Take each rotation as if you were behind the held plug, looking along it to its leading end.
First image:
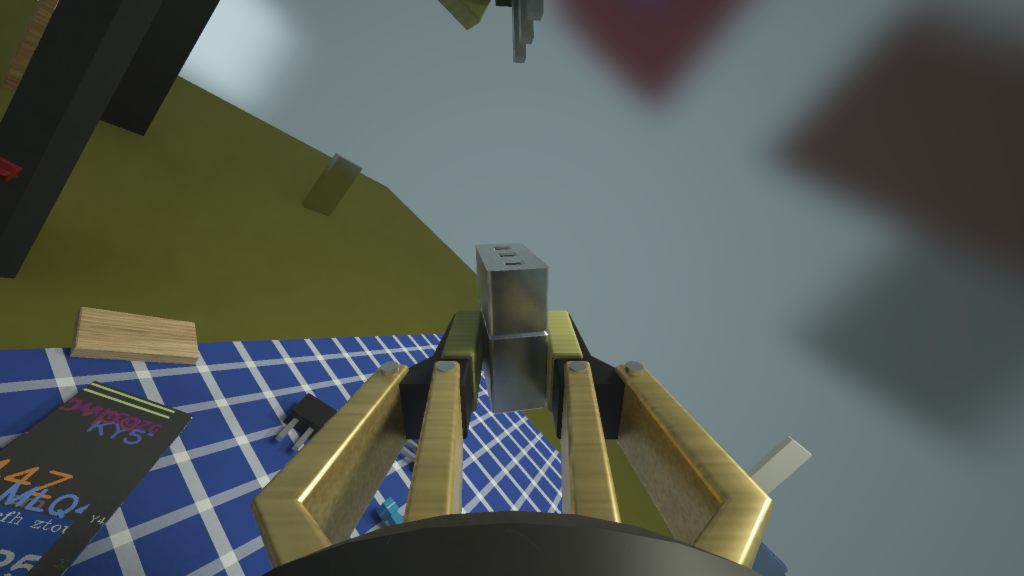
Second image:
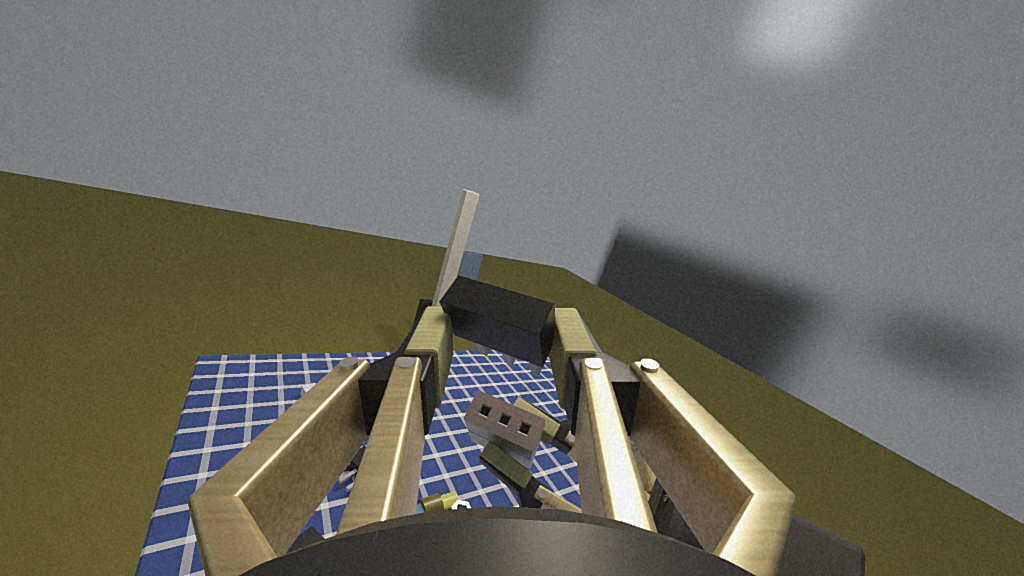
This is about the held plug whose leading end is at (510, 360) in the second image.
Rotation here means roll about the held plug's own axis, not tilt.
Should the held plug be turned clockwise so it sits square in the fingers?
No

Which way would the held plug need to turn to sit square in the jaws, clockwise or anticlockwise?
Anticlockwise

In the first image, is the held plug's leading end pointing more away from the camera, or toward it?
Toward
